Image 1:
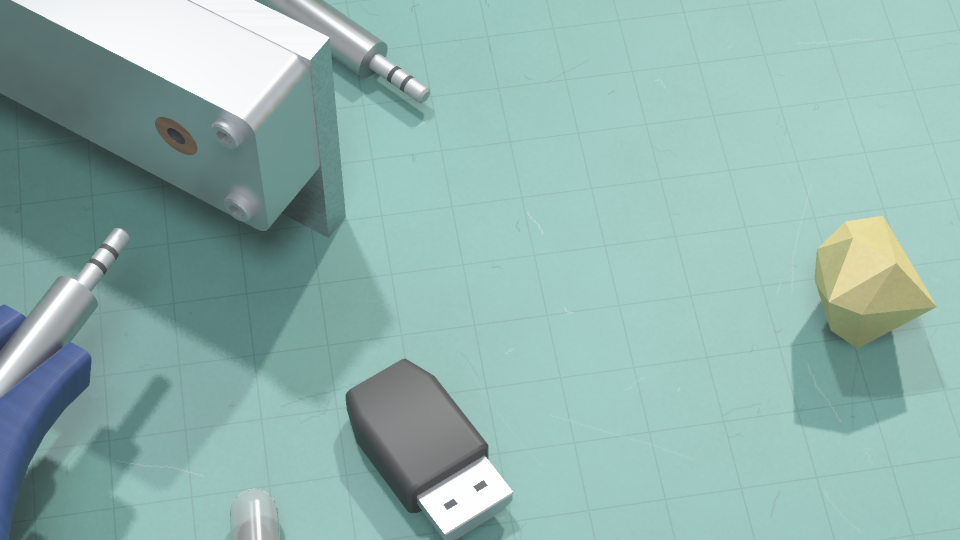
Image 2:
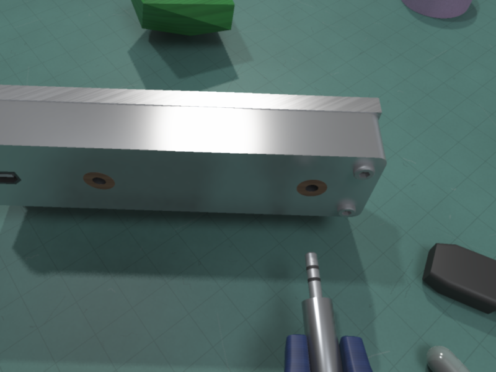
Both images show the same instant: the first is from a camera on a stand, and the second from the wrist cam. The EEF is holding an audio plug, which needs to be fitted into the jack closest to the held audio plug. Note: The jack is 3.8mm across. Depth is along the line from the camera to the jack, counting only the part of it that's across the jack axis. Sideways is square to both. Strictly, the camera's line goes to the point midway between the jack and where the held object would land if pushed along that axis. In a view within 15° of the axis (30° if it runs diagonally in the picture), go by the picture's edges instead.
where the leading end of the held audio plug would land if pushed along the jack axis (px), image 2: (307, 203)
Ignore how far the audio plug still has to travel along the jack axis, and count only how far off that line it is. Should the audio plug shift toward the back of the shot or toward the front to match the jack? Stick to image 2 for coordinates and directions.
Toward the front
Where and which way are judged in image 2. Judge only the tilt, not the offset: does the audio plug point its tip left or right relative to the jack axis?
left
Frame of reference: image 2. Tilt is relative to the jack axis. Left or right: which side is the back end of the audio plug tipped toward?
Right
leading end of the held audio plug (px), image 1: (123, 232)
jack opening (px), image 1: (176, 136)
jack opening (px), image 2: (311, 188)
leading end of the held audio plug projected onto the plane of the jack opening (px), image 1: (182, 165)
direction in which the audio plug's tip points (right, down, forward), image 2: [-0.04, -0.84, 0.55]
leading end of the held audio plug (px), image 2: (310, 253)
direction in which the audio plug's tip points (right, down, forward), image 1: [0.47, -0.73, 0.49]
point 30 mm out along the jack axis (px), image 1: (68, 257)
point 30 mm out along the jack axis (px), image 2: (318, 288)
